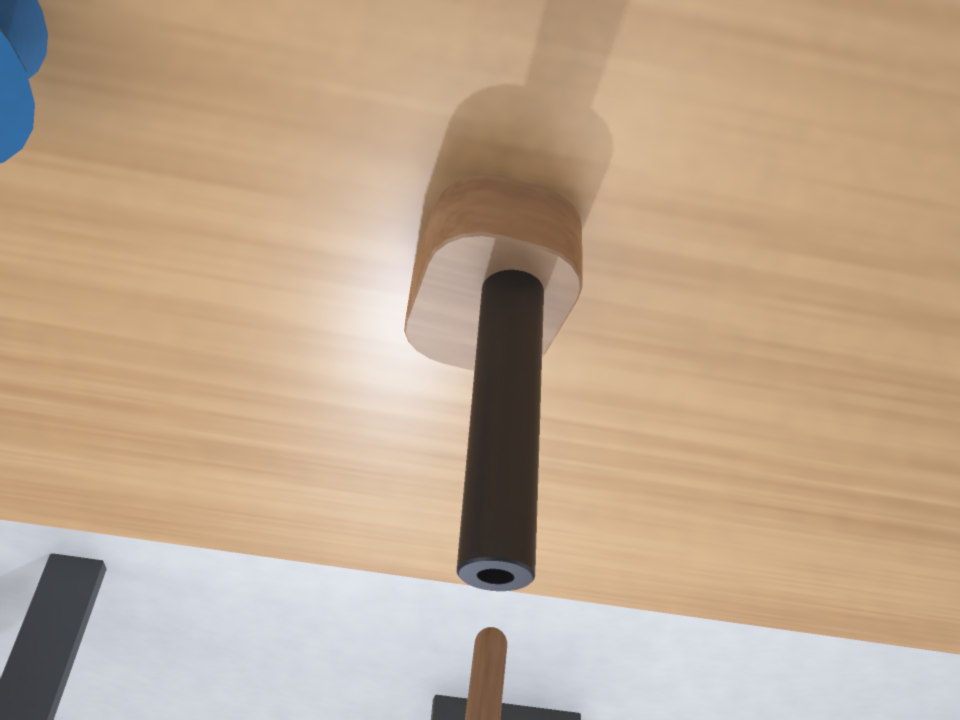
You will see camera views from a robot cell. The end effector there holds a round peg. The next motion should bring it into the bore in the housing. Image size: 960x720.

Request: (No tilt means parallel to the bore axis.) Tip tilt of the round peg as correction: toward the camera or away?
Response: As correction, the tip should be tilted 4° toward the camera.
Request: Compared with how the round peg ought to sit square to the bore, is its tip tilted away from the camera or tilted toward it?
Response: Away from the camera
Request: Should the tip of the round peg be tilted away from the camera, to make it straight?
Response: No
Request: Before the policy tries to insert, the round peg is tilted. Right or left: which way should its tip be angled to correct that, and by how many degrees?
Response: Left, 3 degrees
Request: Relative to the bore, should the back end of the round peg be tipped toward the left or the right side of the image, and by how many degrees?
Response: Toward the right side, 3 degrees
